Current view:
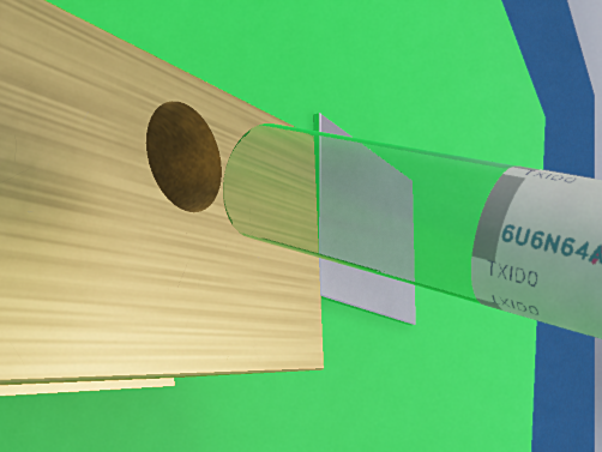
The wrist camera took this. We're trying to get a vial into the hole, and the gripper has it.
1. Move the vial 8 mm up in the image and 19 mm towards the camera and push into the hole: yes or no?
No. That move goes the wrong way. Tilt the vial's tail end 18 degrees up in the image and 10 degrees away from the camera, pivoting on its leading end. Shift the vial 8 mm up in the image and 19 mm away from the camera. Then slide it straight in.
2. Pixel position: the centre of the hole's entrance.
(186, 157)
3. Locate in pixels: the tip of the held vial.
(260, 181)
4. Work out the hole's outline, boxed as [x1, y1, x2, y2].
[146, 101, 221, 212]
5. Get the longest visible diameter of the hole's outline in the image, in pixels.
114
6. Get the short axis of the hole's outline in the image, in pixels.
71
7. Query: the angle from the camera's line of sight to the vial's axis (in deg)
49
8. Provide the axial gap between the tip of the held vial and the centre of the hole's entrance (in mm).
32
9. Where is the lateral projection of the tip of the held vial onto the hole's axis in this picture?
(298, 131)
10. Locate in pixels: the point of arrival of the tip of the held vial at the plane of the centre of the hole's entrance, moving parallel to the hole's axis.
(141, 204)
